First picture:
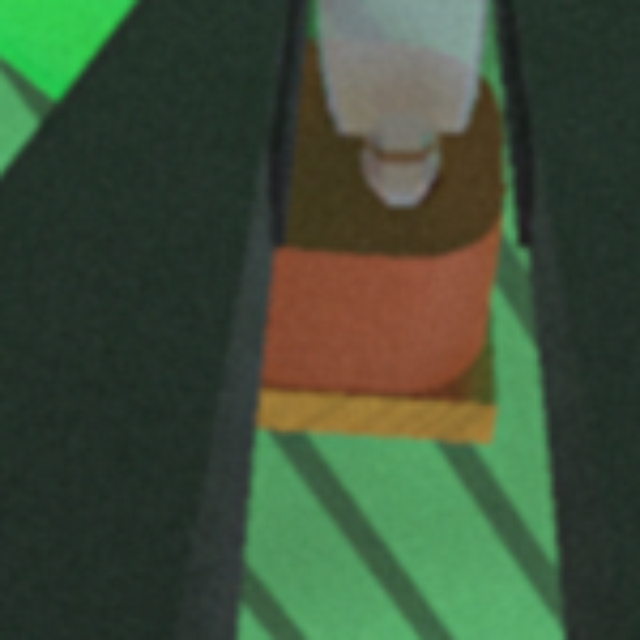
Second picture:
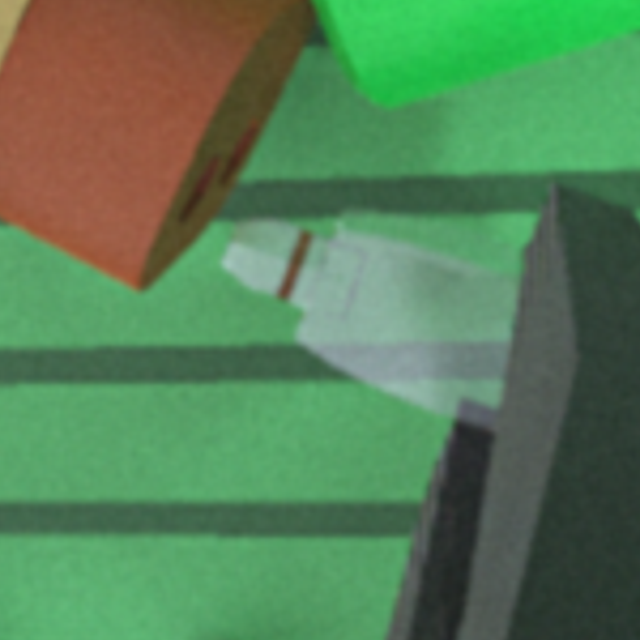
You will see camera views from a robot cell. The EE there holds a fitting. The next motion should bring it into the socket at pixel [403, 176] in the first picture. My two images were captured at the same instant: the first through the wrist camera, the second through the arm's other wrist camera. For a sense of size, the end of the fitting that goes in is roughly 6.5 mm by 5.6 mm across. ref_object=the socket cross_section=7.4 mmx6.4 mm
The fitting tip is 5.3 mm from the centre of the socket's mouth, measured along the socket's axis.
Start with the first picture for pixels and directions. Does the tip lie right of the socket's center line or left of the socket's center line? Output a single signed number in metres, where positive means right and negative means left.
0.0000

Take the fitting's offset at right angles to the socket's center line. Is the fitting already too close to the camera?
Yes

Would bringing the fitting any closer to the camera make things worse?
Yes

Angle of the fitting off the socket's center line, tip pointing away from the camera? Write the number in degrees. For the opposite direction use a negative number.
-8

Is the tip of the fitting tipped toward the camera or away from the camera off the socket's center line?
Toward
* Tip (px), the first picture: (400, 193)
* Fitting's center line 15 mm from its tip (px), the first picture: (400, 37)
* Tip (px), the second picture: (230, 242)
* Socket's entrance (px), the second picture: (200, 189)
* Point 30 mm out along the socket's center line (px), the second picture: (516, 357)
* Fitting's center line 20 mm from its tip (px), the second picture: (466, 326)
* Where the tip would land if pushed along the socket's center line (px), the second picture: (171, 211)
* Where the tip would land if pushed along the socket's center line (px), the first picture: (395, 239)

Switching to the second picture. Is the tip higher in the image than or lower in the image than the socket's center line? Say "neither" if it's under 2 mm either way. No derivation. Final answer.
Lower

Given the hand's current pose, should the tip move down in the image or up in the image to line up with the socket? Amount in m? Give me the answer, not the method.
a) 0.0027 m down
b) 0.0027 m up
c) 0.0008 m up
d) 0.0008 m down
b
